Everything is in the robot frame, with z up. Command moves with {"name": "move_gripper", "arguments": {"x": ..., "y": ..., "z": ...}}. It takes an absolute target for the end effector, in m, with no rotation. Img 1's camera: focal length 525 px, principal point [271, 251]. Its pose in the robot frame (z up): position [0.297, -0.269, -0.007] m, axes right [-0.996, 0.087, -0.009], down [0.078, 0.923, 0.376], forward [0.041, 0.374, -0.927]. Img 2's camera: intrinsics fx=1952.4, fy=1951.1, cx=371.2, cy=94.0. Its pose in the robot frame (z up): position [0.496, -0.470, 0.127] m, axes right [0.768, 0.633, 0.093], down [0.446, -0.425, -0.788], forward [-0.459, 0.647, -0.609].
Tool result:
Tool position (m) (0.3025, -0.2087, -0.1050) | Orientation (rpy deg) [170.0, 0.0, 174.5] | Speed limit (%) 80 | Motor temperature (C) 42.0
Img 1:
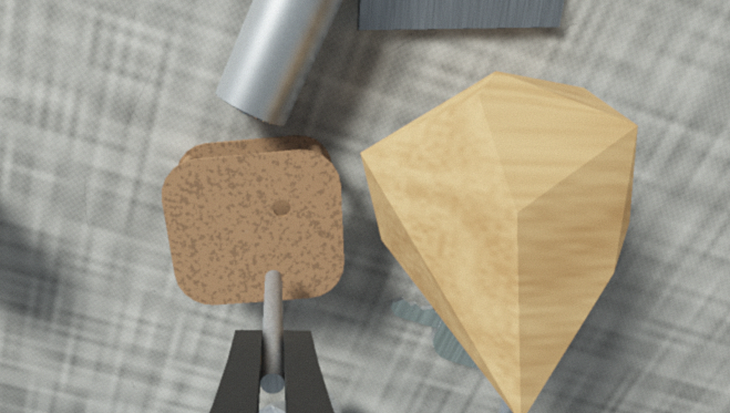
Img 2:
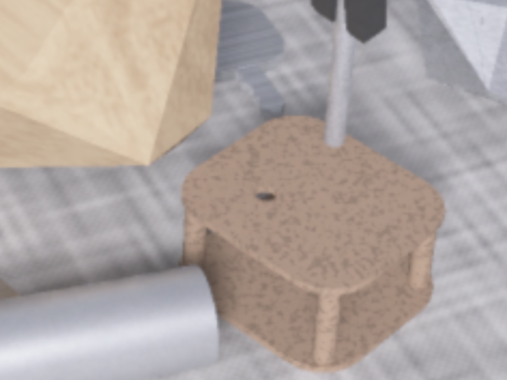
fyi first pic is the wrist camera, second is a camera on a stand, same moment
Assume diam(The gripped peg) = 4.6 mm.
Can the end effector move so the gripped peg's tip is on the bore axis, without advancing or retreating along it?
{"name": "move_gripper", "arguments": {"x": 0.2988, "y": -0.2258, "z": -0.1050}}
